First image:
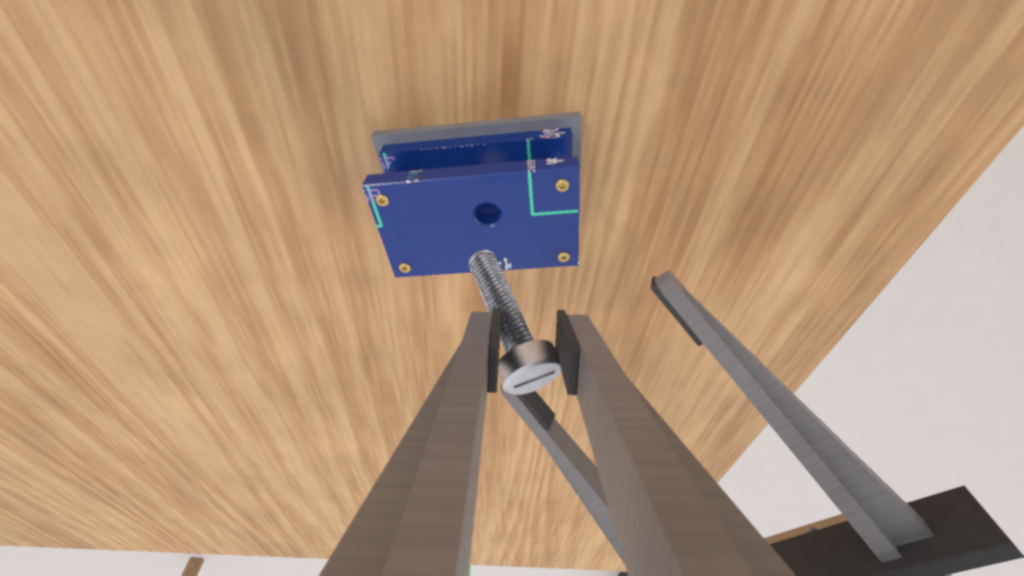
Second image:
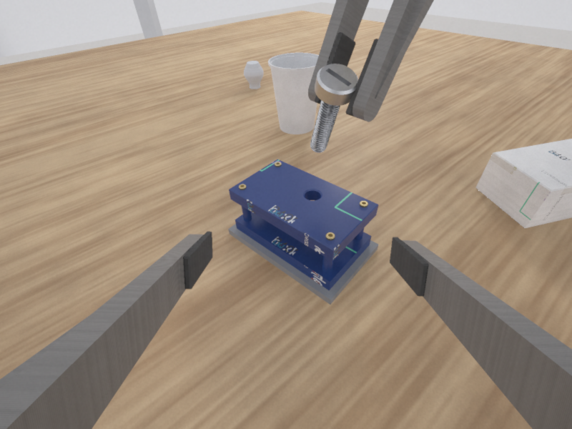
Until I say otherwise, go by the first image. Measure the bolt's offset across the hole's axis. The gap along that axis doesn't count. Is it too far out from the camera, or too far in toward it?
Too far in toward the camera, 2.9 mm.
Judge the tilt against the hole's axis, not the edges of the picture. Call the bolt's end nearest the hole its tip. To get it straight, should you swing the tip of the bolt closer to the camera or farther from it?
farther
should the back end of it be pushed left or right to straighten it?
left
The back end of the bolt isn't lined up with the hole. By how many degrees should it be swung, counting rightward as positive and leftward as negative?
-23°
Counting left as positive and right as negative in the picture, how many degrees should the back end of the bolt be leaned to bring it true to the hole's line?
23°
